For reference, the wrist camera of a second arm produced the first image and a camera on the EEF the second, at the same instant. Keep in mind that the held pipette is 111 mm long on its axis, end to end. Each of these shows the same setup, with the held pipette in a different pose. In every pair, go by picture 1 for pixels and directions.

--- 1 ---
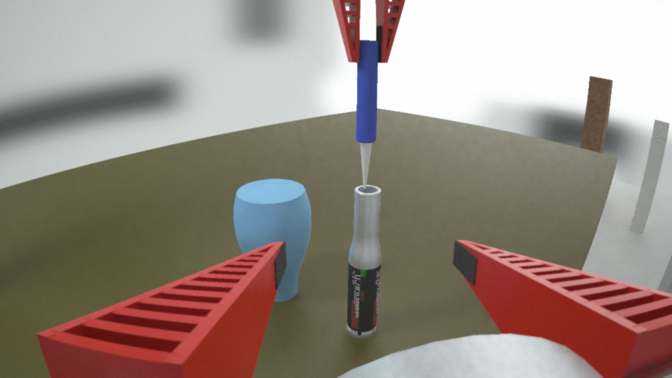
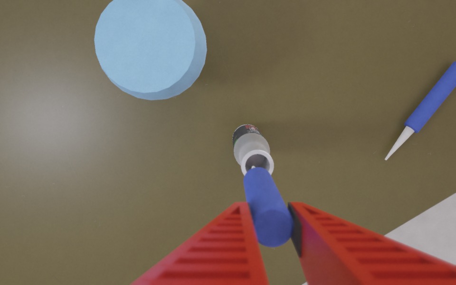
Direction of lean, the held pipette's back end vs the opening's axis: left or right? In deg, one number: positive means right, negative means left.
0
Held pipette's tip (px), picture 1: (364, 188)
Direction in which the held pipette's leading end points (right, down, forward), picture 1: [0.00, 0.93, 0.36]

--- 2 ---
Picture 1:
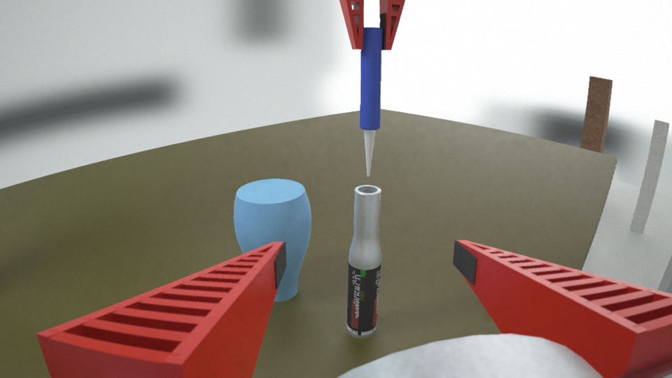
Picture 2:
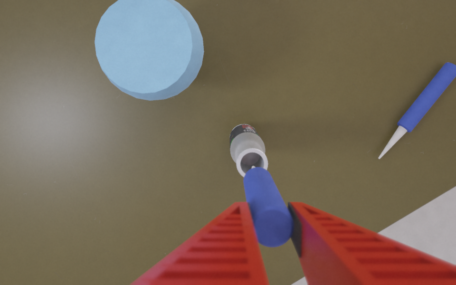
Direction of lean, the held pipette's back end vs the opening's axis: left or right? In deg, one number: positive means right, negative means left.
0
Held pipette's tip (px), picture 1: (368, 176)
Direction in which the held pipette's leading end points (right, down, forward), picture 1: [0.00, 0.93, 0.36]

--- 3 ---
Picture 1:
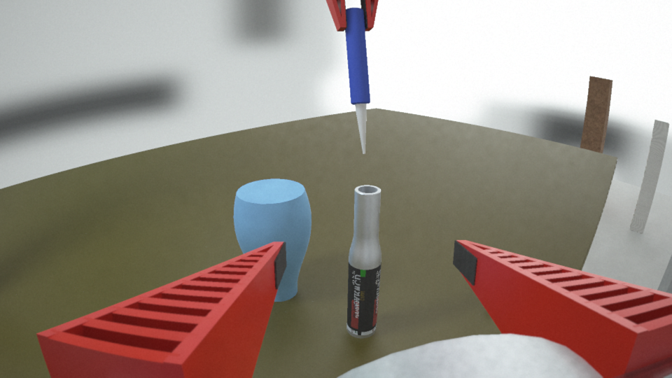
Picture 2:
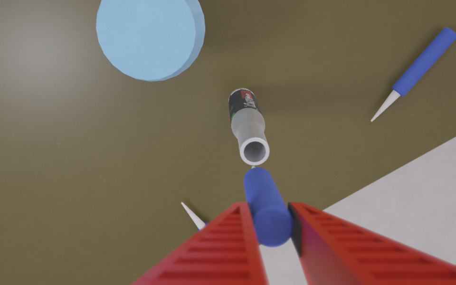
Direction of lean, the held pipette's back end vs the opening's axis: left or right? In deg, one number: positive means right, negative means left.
-5
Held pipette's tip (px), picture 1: (364, 153)
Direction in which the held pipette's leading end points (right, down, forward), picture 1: [0.07, 0.98, 0.16]

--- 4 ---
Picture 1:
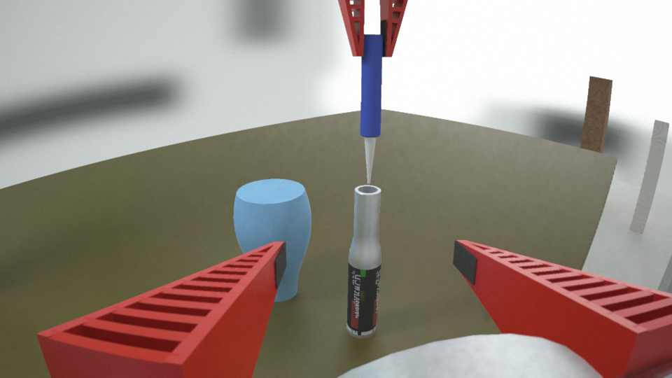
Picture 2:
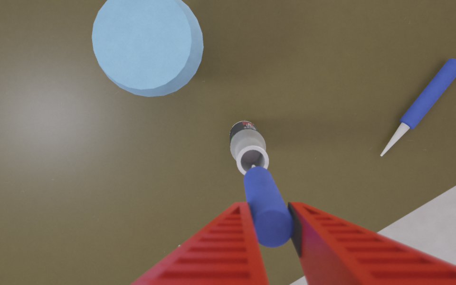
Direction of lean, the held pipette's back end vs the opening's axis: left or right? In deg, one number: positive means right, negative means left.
0
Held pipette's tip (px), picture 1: (368, 183)
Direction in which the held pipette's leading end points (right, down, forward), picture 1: [0.00, 0.93, 0.36]

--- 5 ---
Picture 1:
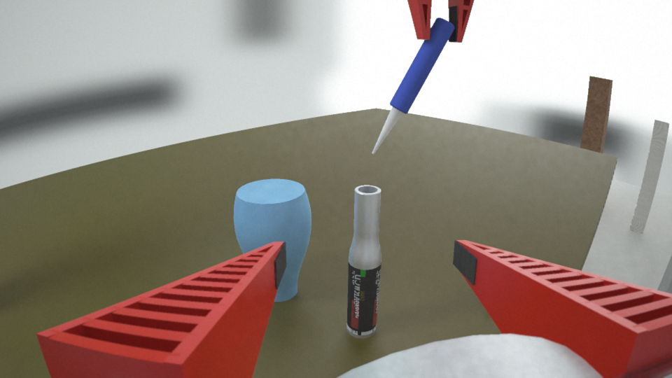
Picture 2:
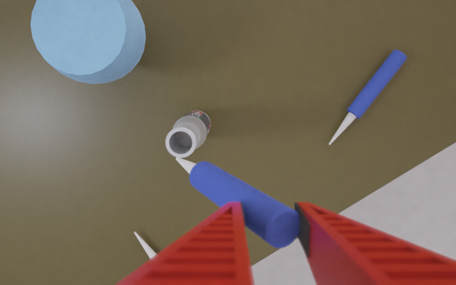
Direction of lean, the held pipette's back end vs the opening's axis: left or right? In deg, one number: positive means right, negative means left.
27
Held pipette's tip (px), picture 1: (372, 153)
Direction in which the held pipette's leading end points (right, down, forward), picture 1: [-0.46, 0.84, 0.30]

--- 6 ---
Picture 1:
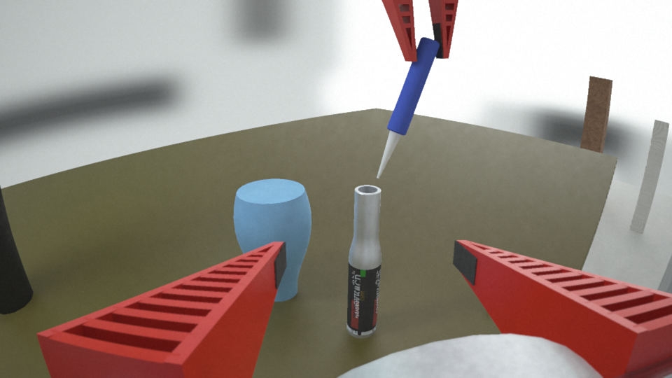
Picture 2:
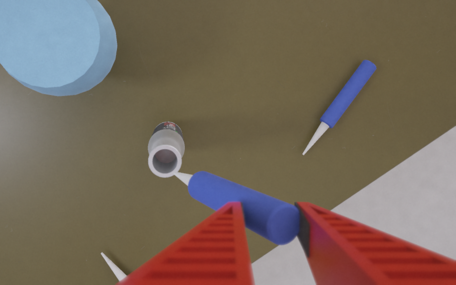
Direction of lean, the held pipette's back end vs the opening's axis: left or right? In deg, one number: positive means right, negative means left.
19
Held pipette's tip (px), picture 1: (377, 178)
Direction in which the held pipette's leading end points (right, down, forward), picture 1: [-0.34, 0.90, 0.26]
